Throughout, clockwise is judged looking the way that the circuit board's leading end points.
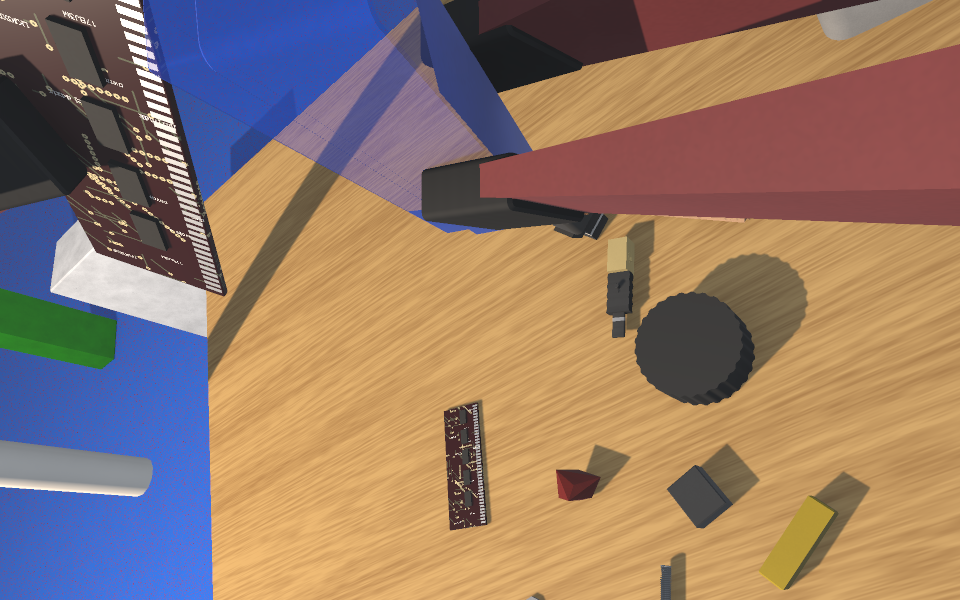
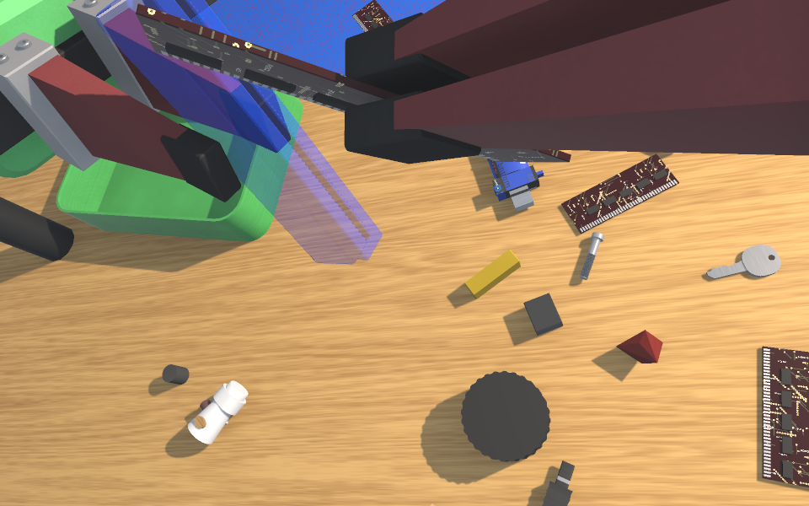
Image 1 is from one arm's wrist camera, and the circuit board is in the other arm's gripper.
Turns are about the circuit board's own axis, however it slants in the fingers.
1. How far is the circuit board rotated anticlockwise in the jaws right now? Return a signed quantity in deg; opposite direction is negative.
-12
